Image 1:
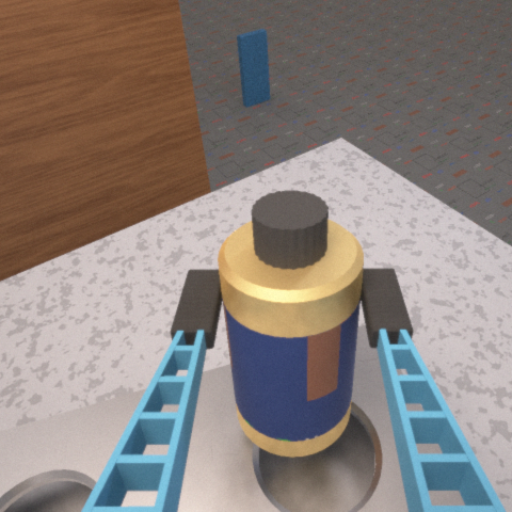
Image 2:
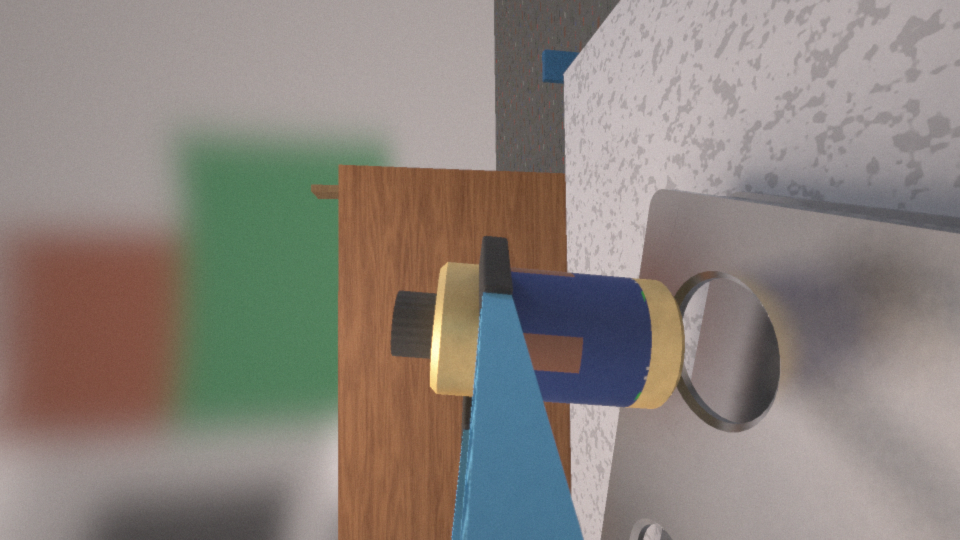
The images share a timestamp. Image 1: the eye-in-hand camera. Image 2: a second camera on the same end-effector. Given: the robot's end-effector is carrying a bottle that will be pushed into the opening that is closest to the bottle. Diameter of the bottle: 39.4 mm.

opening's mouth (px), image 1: x=316, y=450
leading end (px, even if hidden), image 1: x=293, y=405
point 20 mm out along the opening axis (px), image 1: x=317, y=423
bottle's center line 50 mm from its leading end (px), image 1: x=291, y=297
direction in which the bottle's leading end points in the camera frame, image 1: [0.02, 0.84, 0.54]
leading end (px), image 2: x=654, y=343
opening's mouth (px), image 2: x=712, y=349
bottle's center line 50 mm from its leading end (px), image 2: x=495, y=330
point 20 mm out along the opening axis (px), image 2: x=648, y=351
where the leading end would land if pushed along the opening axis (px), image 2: x=681, y=342
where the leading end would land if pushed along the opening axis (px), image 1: x=293, y=418
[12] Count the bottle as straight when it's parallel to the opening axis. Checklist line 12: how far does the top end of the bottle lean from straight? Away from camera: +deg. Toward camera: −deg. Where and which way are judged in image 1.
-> 9°
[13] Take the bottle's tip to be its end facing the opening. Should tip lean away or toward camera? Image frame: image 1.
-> away
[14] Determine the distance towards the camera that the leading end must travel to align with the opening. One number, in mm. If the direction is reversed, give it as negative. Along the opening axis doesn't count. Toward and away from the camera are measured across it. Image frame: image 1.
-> 11.1
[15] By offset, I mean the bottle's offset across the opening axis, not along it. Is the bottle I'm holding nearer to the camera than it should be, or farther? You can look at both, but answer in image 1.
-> It's farther than it should be.
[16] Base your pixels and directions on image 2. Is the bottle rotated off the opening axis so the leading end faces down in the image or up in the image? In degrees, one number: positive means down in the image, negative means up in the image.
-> 7
